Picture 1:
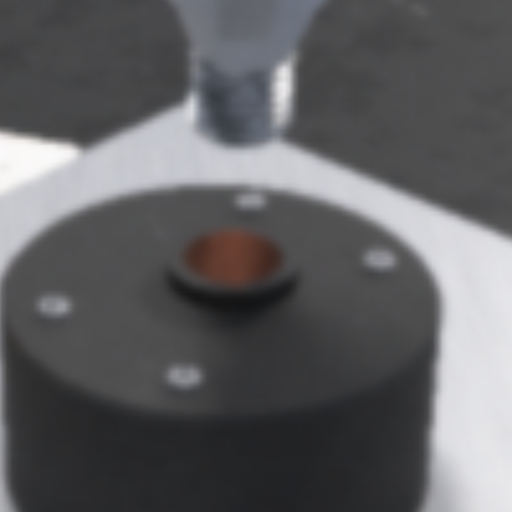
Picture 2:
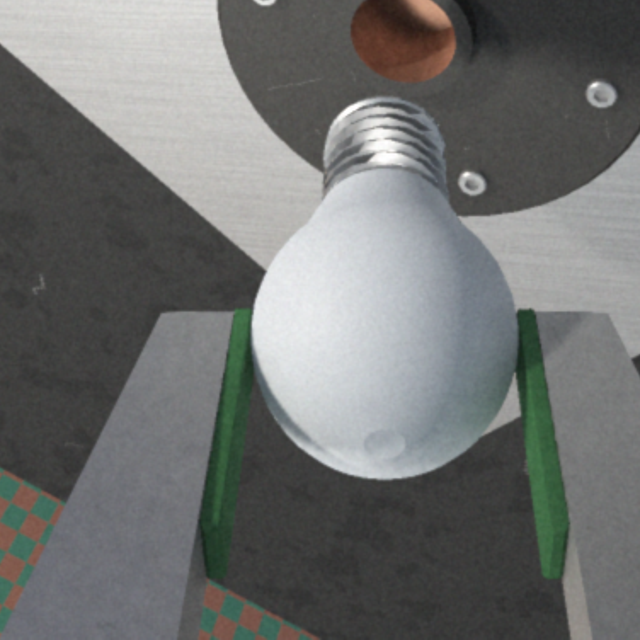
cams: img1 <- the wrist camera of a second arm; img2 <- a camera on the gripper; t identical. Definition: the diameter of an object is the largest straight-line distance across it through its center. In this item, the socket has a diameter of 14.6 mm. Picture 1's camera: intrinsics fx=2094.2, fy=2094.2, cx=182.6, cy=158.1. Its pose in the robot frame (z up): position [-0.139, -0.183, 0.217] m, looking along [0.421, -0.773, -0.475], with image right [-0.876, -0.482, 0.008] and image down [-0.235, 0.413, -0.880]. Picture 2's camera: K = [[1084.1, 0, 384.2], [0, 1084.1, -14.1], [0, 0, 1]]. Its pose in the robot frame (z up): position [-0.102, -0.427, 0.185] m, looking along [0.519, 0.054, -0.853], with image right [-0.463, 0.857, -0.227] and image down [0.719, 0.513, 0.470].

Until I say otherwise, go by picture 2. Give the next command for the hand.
Tilt the grasped bulb's tail end 12° left and 5° away from the camera, pivoting on its leading end. Move the grasped bulb 2.8 mm left and 1.3 mm away from the camera. Then push it straight in.
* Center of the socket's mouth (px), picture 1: (232, 256)
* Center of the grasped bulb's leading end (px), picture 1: (239, 118)
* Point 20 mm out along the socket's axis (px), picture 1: (235, 133)
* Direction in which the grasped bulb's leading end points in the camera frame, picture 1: [-0.02, 0.75, 0.66]
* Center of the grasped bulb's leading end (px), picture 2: (384, 142)
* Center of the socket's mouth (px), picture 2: (402, 37)
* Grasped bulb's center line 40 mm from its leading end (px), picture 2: (384, 428)
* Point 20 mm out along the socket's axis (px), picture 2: (366, 122)
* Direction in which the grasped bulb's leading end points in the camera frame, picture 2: [0.00, -0.47, 0.88]
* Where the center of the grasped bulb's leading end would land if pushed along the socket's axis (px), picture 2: (424, 37)
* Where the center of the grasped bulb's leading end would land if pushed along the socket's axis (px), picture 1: (236, 268)
